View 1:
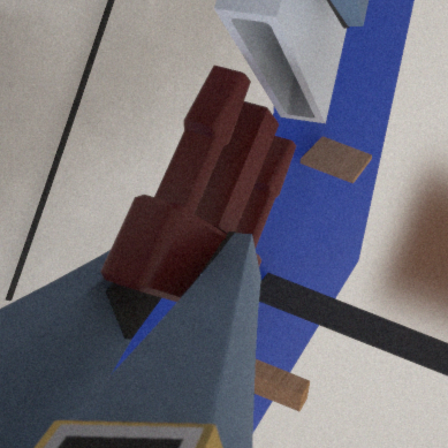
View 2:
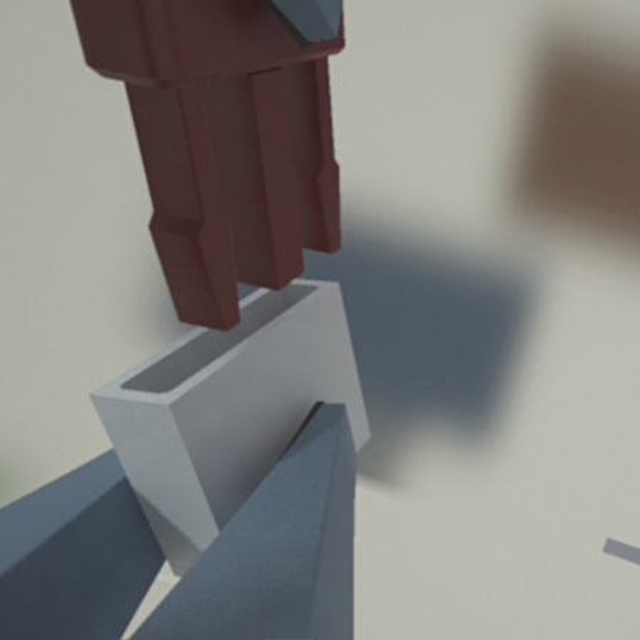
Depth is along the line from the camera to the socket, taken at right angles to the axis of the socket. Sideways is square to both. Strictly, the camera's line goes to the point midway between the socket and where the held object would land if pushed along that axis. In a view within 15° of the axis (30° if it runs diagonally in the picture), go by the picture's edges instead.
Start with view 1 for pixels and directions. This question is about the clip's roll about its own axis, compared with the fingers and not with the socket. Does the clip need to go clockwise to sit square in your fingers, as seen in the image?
Yes
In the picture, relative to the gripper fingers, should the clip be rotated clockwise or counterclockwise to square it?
It should be rotated clockwise.
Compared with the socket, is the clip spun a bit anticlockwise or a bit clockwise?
anticlockwise
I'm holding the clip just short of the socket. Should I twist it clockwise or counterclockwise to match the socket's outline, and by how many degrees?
Clockwise, 3 degrees.
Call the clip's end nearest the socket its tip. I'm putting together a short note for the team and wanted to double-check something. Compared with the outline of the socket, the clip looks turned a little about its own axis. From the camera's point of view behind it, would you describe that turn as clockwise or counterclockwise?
Counterclockwise
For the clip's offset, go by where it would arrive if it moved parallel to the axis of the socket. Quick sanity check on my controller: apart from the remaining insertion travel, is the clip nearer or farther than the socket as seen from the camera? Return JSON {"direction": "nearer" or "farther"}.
{"direction": "farther"}
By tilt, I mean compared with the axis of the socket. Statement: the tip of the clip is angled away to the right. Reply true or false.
true
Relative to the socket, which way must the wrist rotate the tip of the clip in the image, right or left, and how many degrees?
Left, 8 degrees
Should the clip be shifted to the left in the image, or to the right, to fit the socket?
It should be shifted to the right.
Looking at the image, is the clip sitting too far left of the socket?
Yes
